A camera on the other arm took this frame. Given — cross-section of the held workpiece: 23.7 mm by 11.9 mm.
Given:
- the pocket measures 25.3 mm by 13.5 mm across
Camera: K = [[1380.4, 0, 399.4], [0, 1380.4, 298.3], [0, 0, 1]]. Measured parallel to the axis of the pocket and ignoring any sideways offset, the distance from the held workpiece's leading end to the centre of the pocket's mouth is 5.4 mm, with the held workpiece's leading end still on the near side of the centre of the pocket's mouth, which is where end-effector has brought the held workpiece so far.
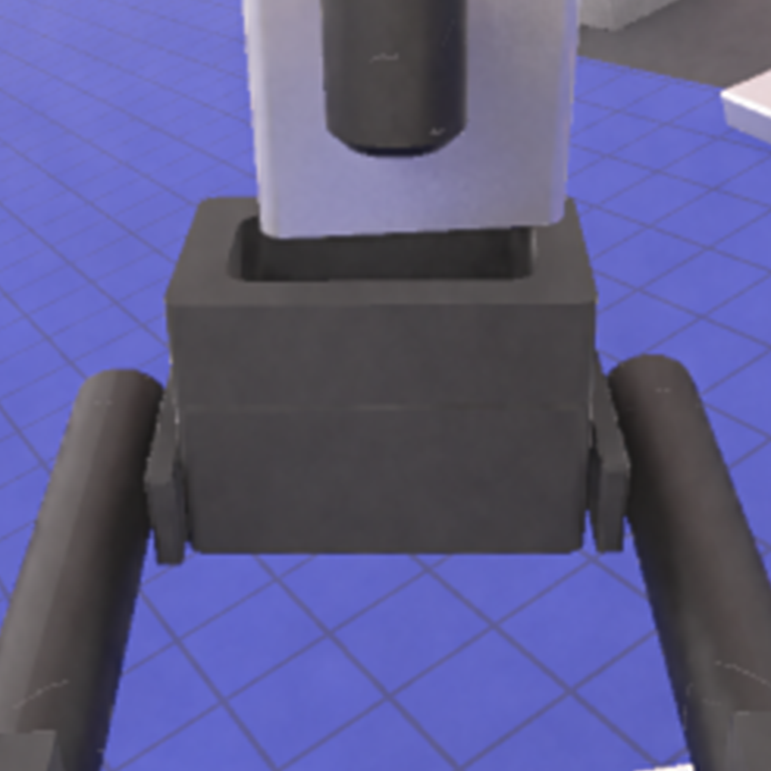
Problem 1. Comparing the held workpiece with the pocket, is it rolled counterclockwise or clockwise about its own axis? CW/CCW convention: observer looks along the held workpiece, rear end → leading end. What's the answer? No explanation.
counterclockwise
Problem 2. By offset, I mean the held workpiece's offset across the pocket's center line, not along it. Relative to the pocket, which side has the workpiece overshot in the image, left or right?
Right
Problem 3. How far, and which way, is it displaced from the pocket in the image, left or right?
2.2 mm right
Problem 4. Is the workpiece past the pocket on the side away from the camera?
No
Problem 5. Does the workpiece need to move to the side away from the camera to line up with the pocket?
Yes
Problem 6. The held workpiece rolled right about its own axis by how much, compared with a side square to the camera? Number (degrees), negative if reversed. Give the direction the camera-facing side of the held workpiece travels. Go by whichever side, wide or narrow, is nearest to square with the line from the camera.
5
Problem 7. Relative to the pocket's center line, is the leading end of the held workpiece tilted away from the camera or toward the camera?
away
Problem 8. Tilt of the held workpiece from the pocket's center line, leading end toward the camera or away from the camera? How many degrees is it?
away, 11°
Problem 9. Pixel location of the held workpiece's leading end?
(409, 189)
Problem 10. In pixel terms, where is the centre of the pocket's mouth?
(383, 245)
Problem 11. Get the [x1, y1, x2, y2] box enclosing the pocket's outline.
[220, 211, 542, 282]
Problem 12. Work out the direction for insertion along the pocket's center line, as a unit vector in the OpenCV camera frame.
[0.02, 0.89, 0.45]
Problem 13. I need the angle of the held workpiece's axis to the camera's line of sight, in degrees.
56°
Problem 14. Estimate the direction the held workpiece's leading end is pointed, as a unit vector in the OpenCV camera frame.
[0.01, 0.79, 0.62]
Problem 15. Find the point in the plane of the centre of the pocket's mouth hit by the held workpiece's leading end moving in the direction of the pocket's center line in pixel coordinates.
(409, 250)
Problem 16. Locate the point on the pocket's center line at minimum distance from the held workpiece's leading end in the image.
(381, 184)
